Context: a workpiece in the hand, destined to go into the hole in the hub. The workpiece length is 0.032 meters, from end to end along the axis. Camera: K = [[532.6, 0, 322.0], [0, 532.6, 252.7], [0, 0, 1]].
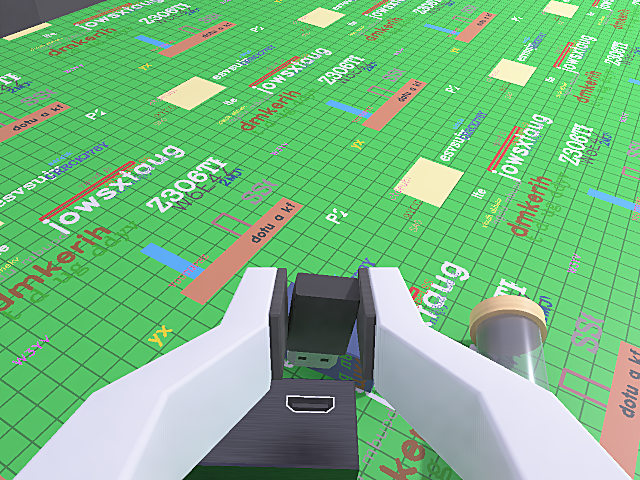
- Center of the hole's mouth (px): (310, 404)
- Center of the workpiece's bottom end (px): (311, 361)
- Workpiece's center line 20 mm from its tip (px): (321, 316)
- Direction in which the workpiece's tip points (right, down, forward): [-0.14, 0.71, 0.69]
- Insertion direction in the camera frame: [-0.06, 0.72, 0.69]
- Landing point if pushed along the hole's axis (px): (307, 404)
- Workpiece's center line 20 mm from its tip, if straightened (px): (315, 316)

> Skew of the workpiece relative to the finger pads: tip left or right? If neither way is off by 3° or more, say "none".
Left

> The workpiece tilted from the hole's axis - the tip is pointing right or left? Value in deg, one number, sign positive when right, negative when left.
-5

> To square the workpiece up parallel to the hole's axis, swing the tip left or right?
Right
